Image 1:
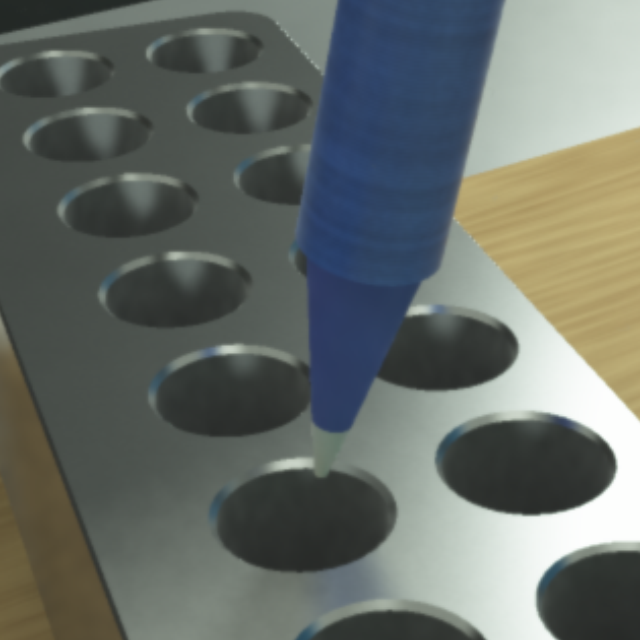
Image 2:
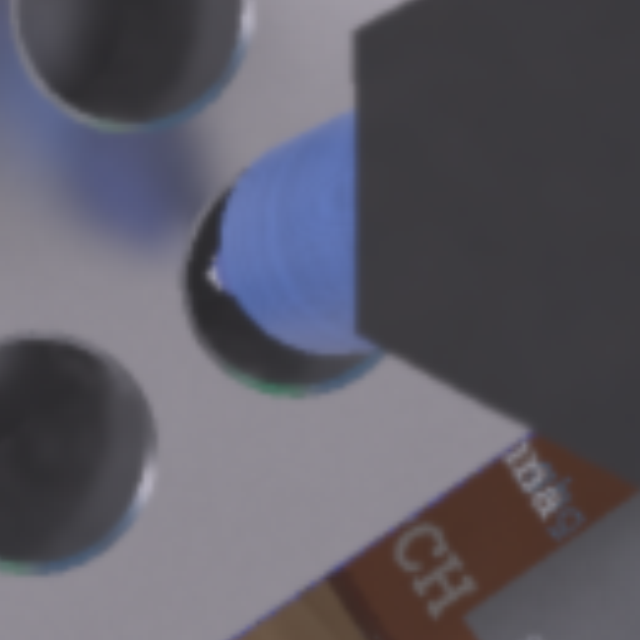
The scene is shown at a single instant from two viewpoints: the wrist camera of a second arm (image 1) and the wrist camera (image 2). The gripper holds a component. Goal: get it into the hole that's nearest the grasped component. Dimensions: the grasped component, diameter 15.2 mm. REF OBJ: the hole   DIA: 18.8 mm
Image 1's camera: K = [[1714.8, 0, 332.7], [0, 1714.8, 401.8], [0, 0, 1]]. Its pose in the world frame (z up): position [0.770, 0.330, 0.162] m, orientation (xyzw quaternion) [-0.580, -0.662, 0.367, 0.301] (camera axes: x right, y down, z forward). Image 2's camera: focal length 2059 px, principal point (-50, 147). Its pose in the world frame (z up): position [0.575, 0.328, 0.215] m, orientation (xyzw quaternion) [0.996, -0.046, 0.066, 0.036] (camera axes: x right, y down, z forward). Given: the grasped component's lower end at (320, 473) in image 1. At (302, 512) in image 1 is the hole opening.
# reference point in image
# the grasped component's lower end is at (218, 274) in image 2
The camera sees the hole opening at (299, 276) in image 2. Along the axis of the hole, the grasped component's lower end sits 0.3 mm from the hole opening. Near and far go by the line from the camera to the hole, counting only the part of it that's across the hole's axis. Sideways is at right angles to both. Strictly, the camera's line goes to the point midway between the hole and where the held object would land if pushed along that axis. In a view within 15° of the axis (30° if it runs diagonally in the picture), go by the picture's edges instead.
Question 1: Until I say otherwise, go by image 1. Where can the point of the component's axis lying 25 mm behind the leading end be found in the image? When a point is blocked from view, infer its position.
(361, 284)
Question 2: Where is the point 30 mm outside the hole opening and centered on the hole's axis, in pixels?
(291, 268)
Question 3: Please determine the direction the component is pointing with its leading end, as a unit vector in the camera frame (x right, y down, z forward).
[-0.17, 0.80, 0.58]
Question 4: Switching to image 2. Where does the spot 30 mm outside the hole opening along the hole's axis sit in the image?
(432, 332)
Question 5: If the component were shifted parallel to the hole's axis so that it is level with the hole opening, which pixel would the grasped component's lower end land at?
(217, 274)
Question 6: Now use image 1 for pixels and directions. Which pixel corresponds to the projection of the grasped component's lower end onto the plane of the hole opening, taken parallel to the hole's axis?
(320, 475)
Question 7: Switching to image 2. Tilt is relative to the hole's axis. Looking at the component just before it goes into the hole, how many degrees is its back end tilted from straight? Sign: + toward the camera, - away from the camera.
+5°
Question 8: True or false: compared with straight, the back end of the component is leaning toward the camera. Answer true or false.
true
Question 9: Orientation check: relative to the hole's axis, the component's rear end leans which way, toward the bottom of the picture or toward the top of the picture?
Up
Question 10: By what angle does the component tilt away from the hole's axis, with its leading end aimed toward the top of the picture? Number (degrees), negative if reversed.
-10
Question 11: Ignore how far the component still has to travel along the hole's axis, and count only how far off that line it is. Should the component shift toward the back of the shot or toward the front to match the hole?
Toward the back
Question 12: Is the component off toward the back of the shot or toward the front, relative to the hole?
Toward the front
